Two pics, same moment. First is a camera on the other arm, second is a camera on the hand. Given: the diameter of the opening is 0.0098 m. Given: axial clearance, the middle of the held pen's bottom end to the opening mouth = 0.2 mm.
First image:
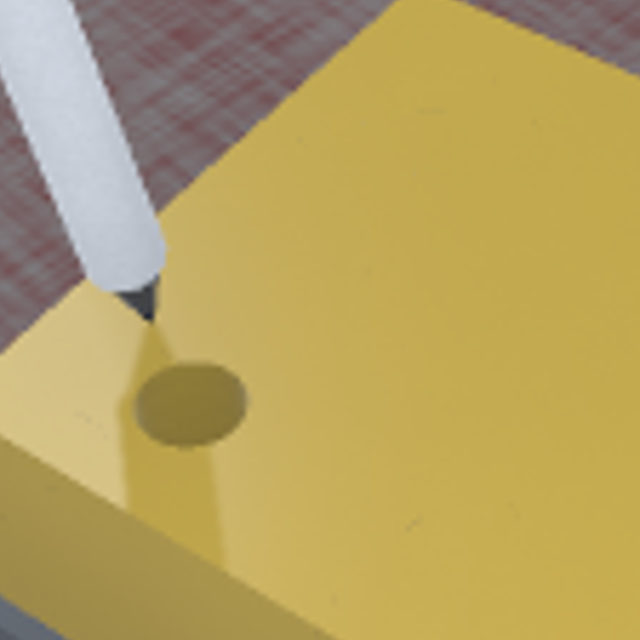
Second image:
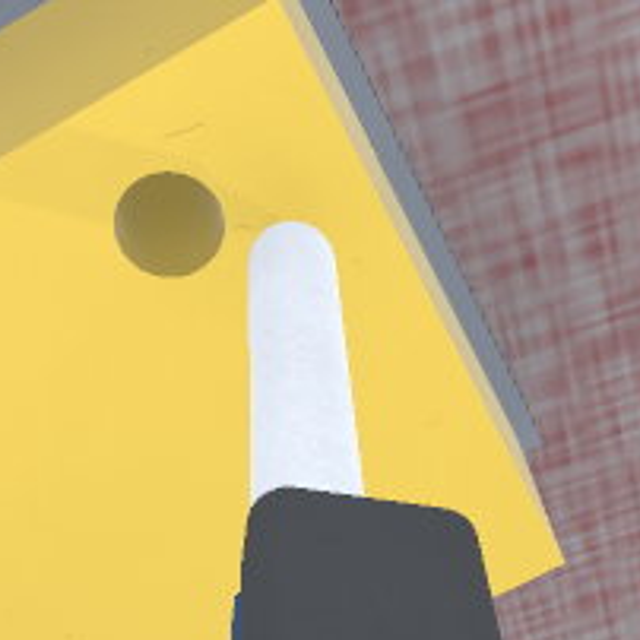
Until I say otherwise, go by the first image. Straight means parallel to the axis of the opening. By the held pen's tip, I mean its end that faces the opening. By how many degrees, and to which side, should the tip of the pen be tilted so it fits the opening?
8° to the left
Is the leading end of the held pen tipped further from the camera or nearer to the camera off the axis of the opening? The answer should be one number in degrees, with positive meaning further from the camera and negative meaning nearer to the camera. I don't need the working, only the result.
9
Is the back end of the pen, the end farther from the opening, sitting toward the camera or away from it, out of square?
Toward the camera
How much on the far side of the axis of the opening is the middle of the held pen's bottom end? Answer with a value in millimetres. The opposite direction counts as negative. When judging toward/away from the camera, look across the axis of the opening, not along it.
10.4
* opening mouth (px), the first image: (190, 404)
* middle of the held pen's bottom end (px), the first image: (150, 318)
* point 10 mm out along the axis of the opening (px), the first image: (177, 319)
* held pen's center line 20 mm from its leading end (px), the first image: (94, 182)
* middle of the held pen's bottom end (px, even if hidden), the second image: (289, 229)
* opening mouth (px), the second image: (169, 226)
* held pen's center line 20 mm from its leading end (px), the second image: (295, 311)
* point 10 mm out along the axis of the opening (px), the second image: (180, 285)
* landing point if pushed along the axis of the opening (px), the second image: (289, 227)
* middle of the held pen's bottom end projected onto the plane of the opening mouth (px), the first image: (151, 320)
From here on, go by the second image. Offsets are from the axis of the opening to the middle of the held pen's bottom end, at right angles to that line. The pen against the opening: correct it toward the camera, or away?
toward the camera
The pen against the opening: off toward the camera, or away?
away
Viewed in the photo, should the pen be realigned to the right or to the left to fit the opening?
Left
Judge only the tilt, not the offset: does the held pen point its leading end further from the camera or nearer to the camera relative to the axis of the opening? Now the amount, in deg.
11° further
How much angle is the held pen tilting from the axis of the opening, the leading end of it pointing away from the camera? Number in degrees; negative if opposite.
11
